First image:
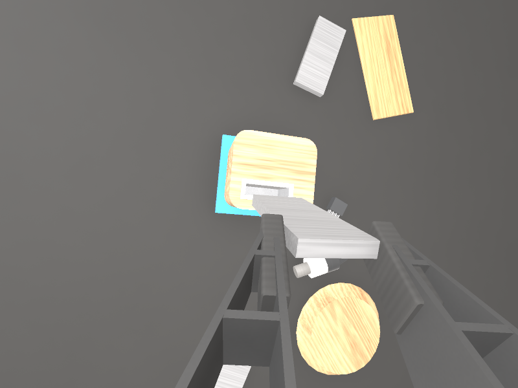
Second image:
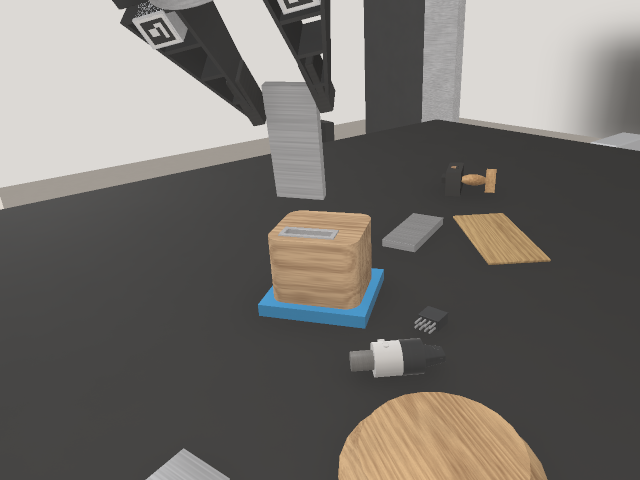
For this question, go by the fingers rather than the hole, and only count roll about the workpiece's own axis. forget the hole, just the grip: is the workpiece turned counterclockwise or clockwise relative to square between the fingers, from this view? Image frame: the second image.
clockwise

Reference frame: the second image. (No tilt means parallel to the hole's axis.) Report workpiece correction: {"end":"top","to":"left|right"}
{"end":"top","to":"right"}

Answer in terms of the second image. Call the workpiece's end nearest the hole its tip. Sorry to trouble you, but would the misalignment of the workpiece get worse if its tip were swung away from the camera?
Yes

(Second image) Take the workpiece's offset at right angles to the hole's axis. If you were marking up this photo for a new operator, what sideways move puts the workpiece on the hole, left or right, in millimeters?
Right, 3 mm

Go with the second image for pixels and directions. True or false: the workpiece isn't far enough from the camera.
True
